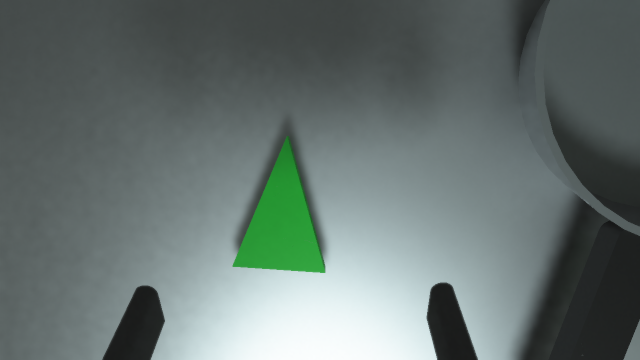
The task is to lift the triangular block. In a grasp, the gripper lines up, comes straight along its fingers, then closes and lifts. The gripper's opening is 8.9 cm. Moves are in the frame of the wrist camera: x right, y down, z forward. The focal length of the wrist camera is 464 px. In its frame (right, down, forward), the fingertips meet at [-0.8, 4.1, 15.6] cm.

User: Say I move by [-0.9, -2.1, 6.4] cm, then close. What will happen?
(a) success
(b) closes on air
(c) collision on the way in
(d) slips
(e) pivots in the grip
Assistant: a

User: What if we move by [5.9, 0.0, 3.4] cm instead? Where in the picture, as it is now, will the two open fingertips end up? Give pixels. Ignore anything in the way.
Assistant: [335, 281] and [553, 279]
